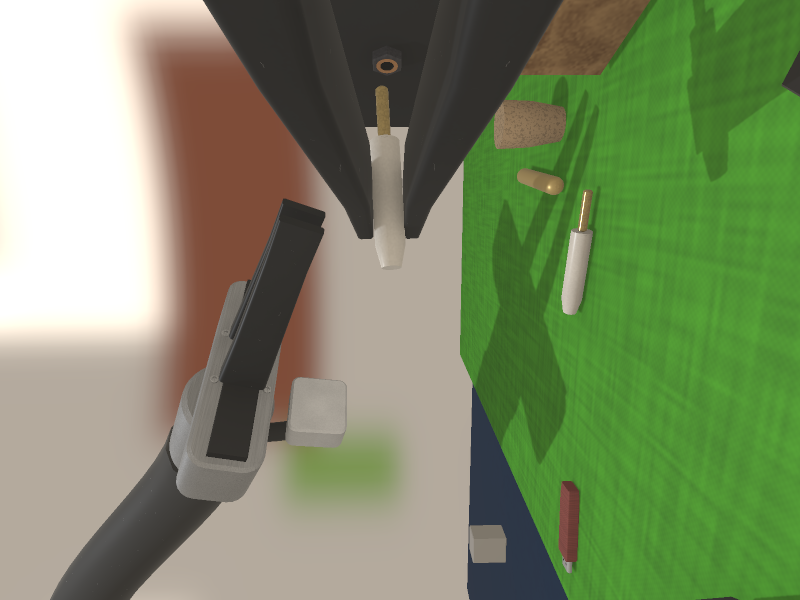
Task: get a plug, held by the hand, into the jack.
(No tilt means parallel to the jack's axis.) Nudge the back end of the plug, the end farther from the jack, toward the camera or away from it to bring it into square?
Toward the camera
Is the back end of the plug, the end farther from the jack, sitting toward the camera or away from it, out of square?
Away from it
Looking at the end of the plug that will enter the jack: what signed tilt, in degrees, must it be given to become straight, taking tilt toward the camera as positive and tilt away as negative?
-2°
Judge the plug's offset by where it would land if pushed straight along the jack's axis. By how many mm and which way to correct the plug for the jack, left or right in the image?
1.8 mm right
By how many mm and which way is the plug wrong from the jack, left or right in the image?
1.8 mm left
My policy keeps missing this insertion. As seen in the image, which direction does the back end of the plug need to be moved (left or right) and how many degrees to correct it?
Left, 2 degrees
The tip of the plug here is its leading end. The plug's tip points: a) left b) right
a
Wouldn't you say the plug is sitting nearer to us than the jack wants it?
Yes
